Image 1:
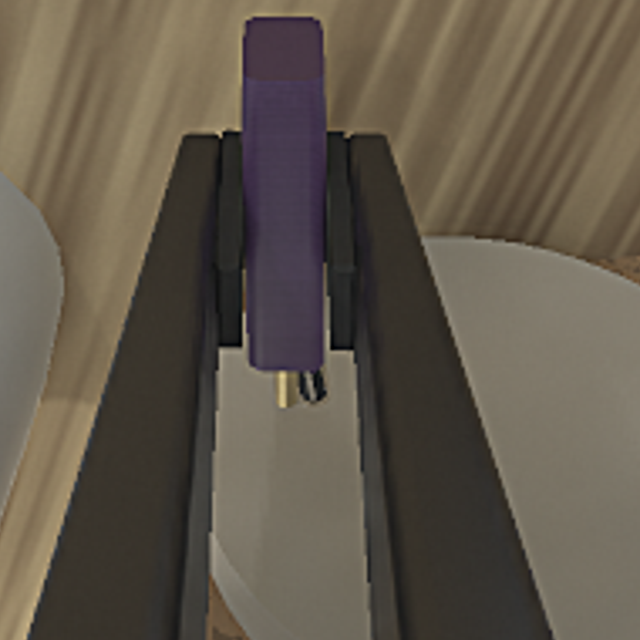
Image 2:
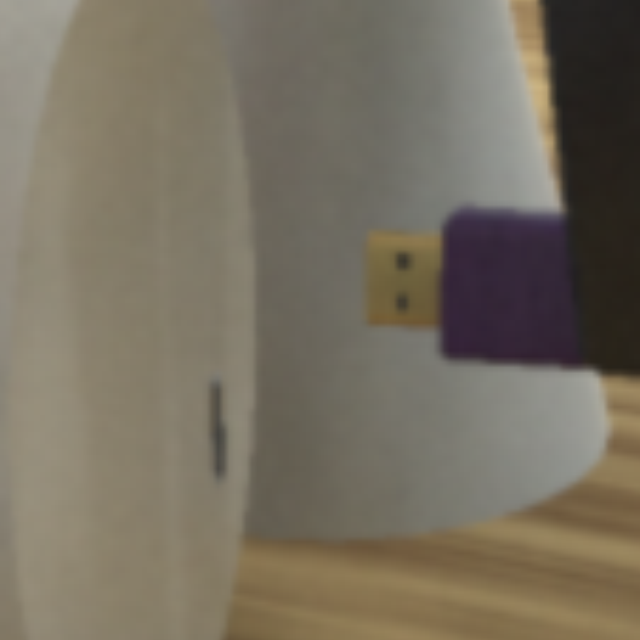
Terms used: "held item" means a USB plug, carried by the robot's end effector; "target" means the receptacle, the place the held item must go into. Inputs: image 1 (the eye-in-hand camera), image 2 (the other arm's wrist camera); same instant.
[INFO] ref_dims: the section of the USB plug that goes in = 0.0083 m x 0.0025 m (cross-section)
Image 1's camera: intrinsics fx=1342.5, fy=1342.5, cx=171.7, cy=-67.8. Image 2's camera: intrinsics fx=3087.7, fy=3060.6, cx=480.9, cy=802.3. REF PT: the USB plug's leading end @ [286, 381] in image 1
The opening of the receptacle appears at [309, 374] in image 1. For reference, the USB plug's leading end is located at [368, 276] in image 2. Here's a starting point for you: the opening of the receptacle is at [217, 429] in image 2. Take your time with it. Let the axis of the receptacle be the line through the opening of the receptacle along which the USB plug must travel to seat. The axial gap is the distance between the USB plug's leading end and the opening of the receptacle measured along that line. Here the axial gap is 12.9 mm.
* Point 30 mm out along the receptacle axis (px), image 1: [311, 183]
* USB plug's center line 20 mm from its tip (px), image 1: [285, 238]
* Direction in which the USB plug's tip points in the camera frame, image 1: [0.04, 0.90, 0.44]
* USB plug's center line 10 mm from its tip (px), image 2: [482, 284]
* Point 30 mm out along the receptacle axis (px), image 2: [555, 446]
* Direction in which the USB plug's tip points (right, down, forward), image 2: [-0.99, -0.09, 0.14]
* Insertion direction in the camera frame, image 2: [-0.98, -0.07, 0.16]
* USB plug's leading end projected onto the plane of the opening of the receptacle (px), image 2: [222, 271]
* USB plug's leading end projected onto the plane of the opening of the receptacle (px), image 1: [286, 462]
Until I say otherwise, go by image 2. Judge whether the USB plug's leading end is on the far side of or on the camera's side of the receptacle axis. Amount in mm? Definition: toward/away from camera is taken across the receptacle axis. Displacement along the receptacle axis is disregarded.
Camera's side, 0.1 mm
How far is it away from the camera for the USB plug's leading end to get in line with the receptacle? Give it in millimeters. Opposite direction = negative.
+0.1
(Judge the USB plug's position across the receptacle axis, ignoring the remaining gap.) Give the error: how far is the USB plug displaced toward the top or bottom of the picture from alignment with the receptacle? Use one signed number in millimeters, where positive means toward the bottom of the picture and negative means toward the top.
-13.8 mm
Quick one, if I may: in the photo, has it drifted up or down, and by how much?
Up, 13.8 mm
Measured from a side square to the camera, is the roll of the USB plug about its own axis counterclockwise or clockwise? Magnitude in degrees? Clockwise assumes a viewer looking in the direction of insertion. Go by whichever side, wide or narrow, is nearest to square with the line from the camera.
Can't tell exactly from this view: somewhere between 1 degree counterclockwise and 29 degrees counterclockwise. I'd look again from closer, or from another side.
